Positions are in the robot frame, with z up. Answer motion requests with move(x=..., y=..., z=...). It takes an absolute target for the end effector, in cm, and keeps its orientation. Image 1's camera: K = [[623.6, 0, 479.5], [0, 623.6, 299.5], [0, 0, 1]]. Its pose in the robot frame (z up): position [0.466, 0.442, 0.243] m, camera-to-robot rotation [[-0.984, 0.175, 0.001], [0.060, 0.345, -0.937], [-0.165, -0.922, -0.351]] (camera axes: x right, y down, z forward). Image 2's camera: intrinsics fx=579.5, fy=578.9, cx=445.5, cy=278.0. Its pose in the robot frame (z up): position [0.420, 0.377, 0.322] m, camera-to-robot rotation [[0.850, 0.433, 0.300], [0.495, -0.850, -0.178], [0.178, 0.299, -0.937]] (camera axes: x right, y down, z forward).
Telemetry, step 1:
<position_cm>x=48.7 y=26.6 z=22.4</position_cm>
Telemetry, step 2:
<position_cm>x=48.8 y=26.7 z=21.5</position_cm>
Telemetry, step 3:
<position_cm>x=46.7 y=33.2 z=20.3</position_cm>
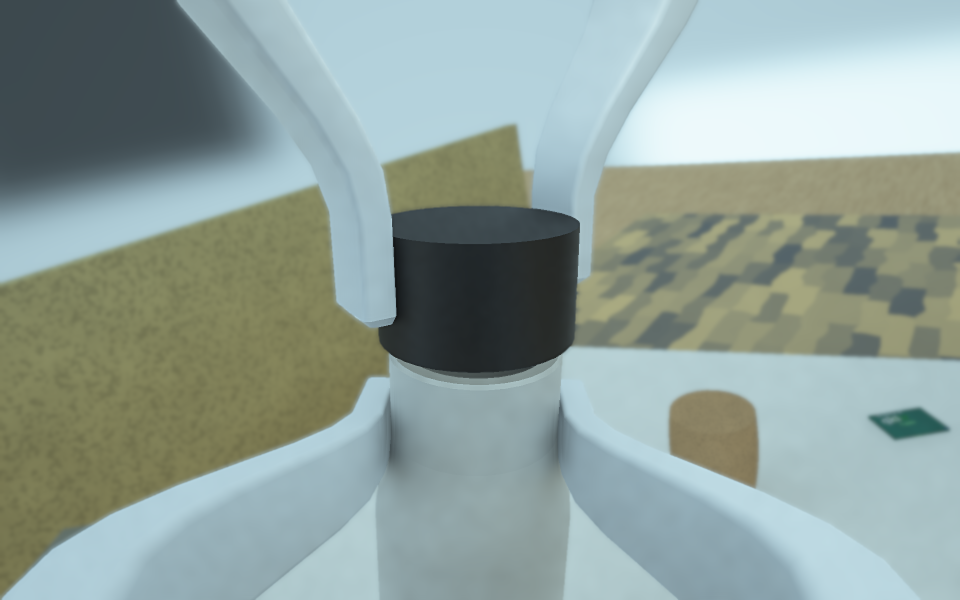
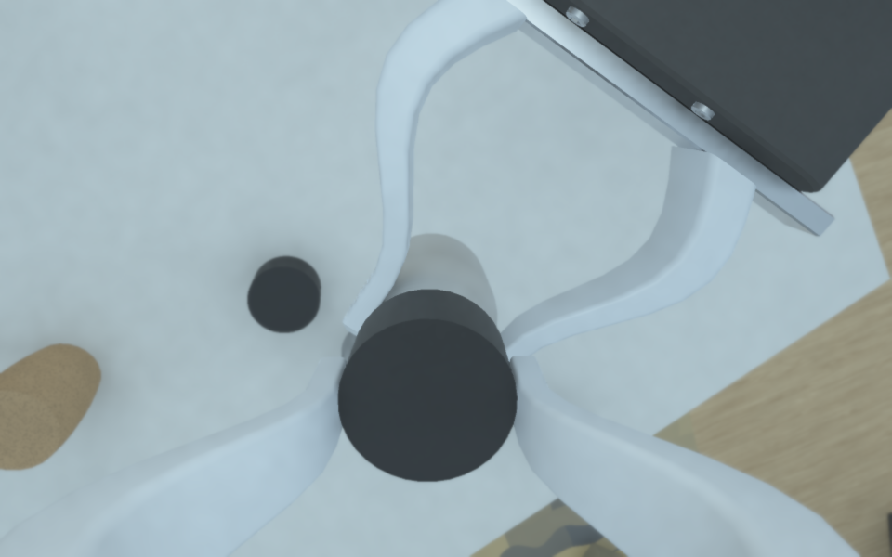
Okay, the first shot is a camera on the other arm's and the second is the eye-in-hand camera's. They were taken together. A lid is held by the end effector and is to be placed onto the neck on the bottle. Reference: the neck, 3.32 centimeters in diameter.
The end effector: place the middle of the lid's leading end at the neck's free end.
move(x=46.8, y=33.2, z=20.1)
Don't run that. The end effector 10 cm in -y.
move(x=46.7, y=23.2, z=20.3)
